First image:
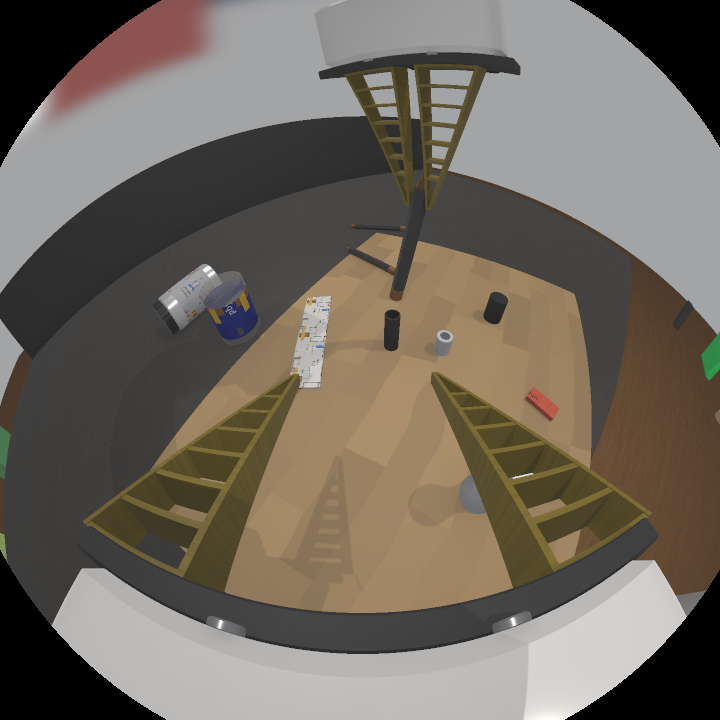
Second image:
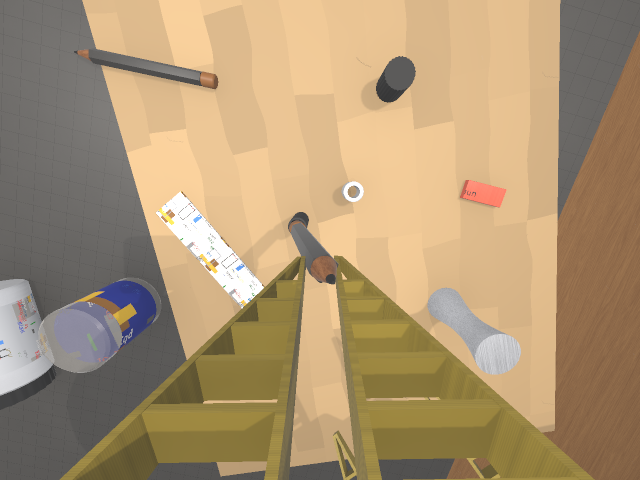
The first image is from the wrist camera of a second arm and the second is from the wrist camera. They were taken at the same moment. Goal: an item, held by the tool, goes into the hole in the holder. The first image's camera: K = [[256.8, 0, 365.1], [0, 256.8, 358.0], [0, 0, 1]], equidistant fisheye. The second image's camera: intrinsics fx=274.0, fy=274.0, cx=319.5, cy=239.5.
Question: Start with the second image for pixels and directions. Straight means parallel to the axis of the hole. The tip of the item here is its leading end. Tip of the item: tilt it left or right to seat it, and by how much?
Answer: Right by 10.0°
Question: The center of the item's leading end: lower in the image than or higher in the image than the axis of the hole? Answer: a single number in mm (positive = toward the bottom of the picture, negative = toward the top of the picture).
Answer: -2.0
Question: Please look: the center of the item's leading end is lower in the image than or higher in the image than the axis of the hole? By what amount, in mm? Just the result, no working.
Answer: 2.0 mm higher
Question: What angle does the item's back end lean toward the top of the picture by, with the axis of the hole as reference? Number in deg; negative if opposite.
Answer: 0.6
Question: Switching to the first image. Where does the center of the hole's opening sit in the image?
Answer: (392, 314)
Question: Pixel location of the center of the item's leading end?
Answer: (395, 297)
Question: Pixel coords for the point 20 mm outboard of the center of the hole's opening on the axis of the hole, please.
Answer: (393, 296)
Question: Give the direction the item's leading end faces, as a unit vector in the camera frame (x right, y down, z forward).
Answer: [-0.10, 0.55, 0.83]
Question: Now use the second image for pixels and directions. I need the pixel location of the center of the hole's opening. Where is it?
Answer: (297, 226)
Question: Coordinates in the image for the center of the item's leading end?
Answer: (296, 228)
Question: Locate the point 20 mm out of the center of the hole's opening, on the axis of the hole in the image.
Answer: (295, 231)
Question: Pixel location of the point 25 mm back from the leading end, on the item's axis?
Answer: (300, 234)
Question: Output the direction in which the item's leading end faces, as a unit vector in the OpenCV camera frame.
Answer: [-0.18, -0.19, 0.97]
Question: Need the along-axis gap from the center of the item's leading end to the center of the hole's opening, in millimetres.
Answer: 18.1
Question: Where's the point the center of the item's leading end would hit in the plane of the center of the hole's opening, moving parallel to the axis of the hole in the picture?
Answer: (298, 224)
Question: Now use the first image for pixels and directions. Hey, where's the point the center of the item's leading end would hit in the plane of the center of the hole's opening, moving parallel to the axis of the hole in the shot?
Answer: (394, 313)
